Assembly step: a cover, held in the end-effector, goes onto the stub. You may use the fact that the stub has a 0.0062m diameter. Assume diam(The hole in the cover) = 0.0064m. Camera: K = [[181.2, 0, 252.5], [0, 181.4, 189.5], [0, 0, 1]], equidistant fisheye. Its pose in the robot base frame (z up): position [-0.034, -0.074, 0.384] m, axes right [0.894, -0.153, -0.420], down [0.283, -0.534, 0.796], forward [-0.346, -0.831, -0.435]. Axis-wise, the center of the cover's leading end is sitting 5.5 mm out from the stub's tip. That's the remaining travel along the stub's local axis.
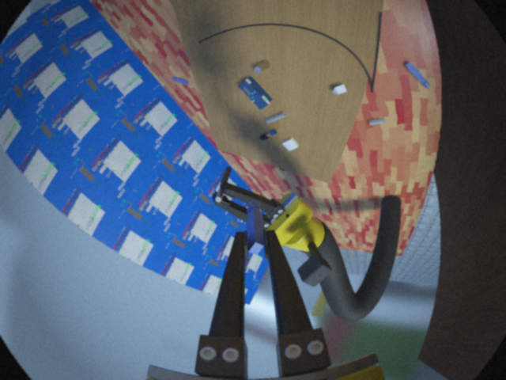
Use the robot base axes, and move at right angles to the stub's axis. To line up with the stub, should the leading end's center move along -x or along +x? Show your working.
Move right ≈ -32.6 mm, along [0.89, -0.29, -0.34]
Move to the far side ≈ 0.9 mm, along [-0.02, -0.79, 0.62]
x: -32.6 × 0.89 + 0.9 × -0.02 = -29.0 mm
So: -x
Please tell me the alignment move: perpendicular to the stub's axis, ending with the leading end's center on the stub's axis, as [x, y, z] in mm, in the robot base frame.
[-29.1, 8.8, 11.8]
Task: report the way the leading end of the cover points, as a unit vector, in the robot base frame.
[-0.45, -0.54, -0.71]
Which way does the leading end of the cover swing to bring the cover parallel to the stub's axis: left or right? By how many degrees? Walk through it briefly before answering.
Leading end at (253, 206)
50 mm back along its center line: (255, 243)
If it were straight, that would be at (255, 243)
The difference has a component of 0.0 px right
At about 1.51 px/mm, that's 0.0 / 1.51 = 0.0 mm
Its back end leans asin(0.0 / 50) = 0° that way
So: 0 degrees
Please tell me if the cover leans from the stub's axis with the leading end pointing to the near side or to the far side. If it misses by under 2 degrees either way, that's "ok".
ok
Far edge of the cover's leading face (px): (252, 212)
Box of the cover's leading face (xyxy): [247, 200, 260, 212]
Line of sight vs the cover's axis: 29 degrees
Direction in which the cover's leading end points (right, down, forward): [-0.02, -0.40, 0.91]
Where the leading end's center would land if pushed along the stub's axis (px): (253, 203)
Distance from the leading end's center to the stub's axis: 32.6 mm
